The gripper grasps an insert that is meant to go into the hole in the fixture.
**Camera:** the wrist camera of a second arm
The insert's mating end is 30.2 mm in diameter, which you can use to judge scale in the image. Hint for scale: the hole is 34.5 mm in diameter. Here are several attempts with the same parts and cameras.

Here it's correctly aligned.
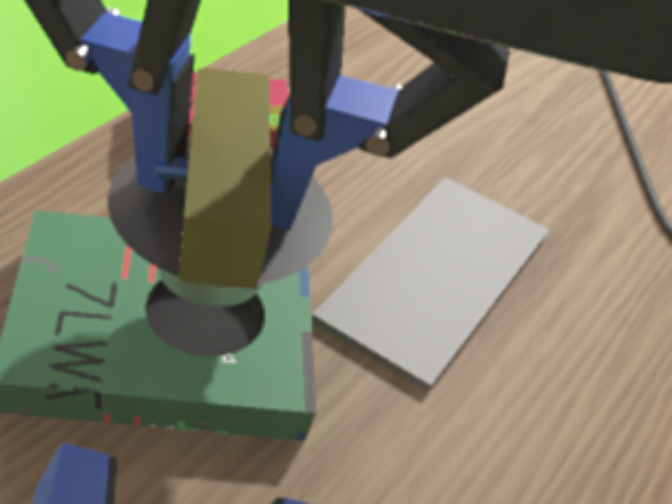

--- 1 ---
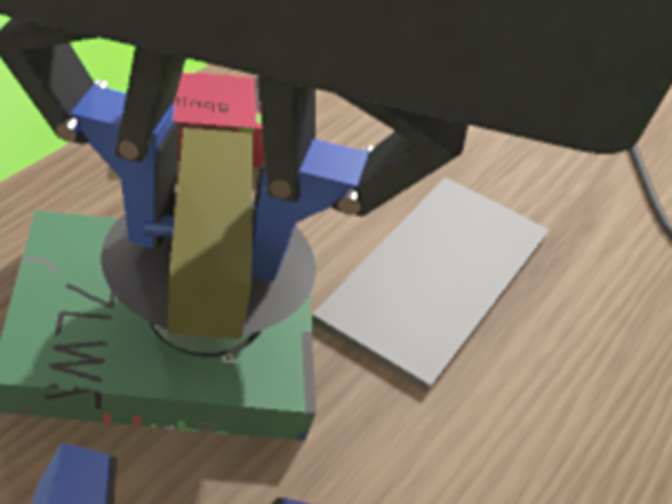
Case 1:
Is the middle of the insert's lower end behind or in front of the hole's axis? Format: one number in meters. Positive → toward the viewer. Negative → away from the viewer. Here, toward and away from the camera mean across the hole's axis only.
0.0038

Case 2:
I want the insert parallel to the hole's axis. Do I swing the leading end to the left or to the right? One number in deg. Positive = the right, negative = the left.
-2

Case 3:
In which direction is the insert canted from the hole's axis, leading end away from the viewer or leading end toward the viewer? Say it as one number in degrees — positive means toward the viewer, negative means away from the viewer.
1
